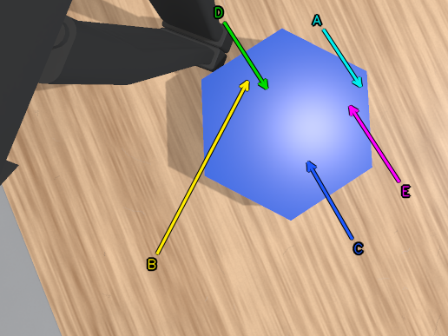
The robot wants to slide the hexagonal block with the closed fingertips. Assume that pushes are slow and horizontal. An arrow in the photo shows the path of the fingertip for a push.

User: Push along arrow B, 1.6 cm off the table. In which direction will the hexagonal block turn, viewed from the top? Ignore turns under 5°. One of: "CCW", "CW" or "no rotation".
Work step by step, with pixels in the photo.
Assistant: The push goes from (157, 253) to (247, 82).
In the photo, it goes mostly up.
The center of mass is at (288, 123).
The push's line passes left of the center of mass.
Pushing up, left of the center of mass, turns it clockwise.
Answer: CW
